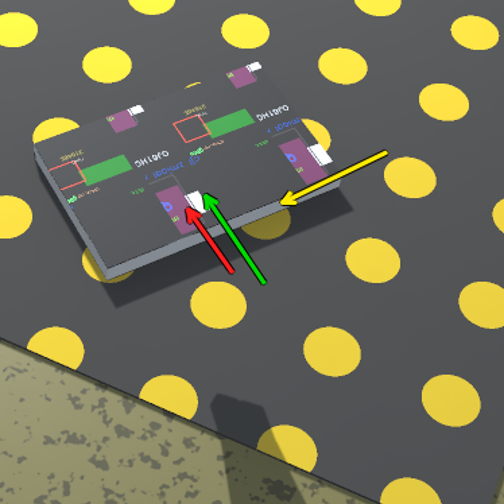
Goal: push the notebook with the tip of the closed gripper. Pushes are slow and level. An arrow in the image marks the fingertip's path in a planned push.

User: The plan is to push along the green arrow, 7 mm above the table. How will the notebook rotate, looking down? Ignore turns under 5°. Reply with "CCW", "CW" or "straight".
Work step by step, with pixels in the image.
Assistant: The push goes from [263, 282] to [205, 196].
In the image, it goes mostly up.
The center of mass is at [186, 165].
The push's line passes through the center of mass.
Pushing up, through the center of mass, slides it with almost no turn.
Answer: straight
